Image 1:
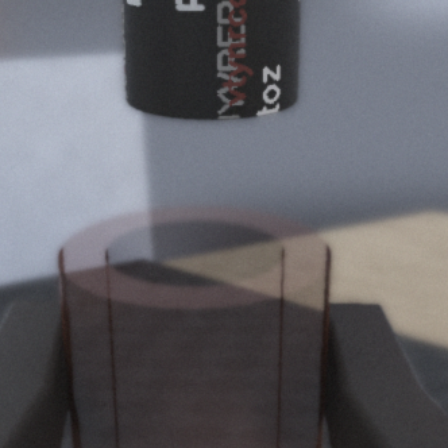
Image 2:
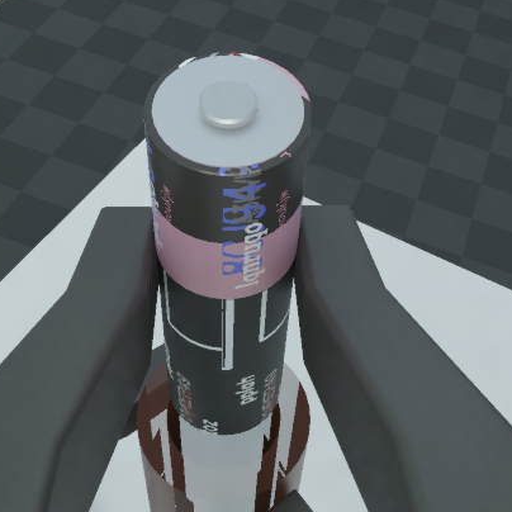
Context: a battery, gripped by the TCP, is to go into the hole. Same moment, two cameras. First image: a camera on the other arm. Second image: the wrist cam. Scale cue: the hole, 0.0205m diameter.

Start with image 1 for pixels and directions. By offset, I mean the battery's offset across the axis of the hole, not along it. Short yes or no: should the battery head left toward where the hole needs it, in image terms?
Yes
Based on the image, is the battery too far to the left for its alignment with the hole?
No
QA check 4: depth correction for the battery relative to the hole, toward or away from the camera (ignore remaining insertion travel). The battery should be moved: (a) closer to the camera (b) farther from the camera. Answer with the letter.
b
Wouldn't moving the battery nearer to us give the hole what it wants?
No
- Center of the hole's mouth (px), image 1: (195, 250)
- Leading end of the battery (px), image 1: (211, 100)
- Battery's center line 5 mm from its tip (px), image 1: (211, 52)
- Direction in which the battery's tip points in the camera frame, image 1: [0.00, 0.90, 0.44]
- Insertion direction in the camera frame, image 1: [0.00, 0.90, 0.44]
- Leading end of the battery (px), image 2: (224, 383)
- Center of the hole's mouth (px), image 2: (223, 415)
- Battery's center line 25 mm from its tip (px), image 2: (225, 302)
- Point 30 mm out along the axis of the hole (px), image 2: (224, 331)
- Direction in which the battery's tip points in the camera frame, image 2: [-0.03, 0.61, 0.79]
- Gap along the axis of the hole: 17.5 mm
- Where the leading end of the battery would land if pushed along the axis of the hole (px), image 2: (224, 428)
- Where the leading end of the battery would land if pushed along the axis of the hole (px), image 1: (213, 255)
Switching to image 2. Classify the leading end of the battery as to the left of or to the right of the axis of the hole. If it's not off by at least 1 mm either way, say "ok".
ok
